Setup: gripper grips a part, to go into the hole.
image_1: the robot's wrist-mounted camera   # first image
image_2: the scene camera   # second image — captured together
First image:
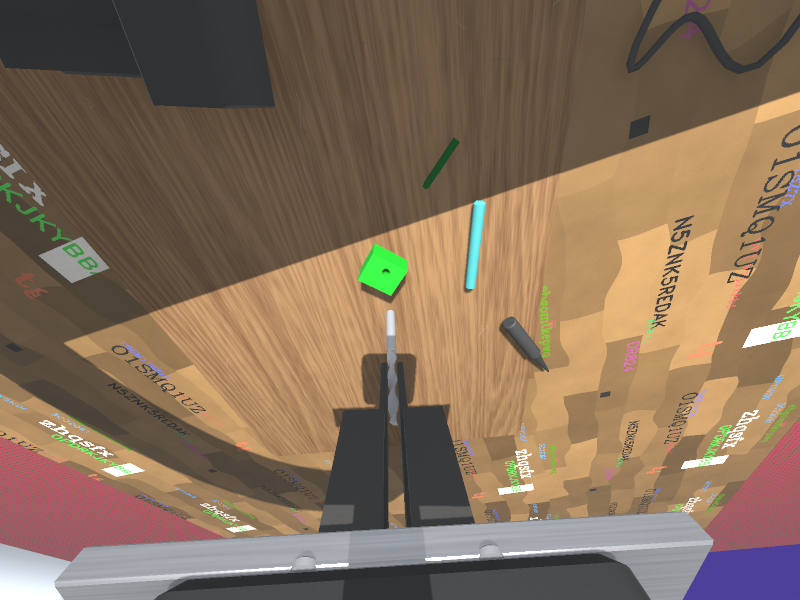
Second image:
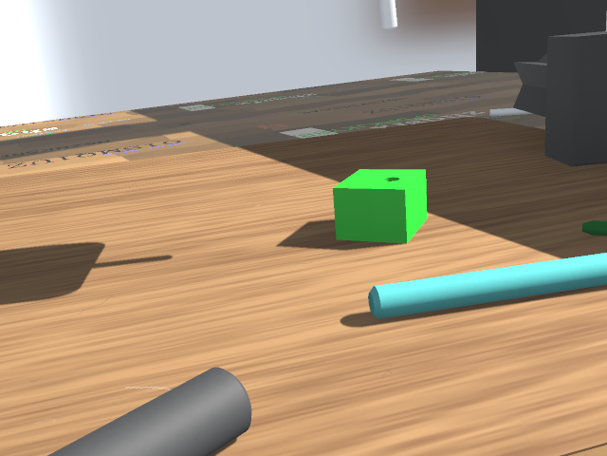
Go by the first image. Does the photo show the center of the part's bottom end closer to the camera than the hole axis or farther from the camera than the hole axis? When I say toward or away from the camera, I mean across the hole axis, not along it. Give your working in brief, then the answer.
The first image: leading end at [390, 312], hole at [385, 272]
The second image: leading end at [389, 28], hole at [391, 179]
Let g be the gap along the axis, d the offset away from the first image's camera, and s the offset to the right in the first image
s ≈ 4.2 mm
In the first image it looks 22.6 mm out along the axis: 0.49 g + 0.87 d - 0.02 s = 22.6
In the second image it looks 45.5 mm out along the axis: 0.97 g - 0.04 d - 0.22 s = 45.5
Solving: g = 47.8 mm, d = -0.9 mm
Answer: Closer
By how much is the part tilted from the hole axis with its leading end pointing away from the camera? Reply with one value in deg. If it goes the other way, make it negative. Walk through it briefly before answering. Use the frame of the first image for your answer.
Leading end at [390, 312]
50 mm back along its center line: [392, 391]
If it were straight, that would be at [387, 385]
The difference has a component of 5.5 px farther from the camera
At about 1.5 px/mm, that's 5.5 / 1.5 = 3.7 mm
Its rear end leans asin(3.7 / 50) = 4° that way, so its leading end points closer to the camera
Answer: -4
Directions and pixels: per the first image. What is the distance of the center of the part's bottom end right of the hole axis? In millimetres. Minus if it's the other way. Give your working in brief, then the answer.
Leading end at [390, 312], hole at [385, 272]
Gap along the axis ≈ 47.7 mm
Pushed straight in, it lands at [391, 271]
Its miss has a component of 5.9 px right
Scale that way ≈ 1.41 px/mm
Offset = 5.9 / 1.41 = 4.2 mm
Answer: 4.2
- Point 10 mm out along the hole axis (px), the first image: [385, 279]
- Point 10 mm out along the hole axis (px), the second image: [390, 149]
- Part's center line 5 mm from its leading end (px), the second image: [388, 11]
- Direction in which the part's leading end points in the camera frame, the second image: [0.15, 0.93, 0.34]
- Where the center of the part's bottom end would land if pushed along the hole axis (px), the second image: [396, 181]
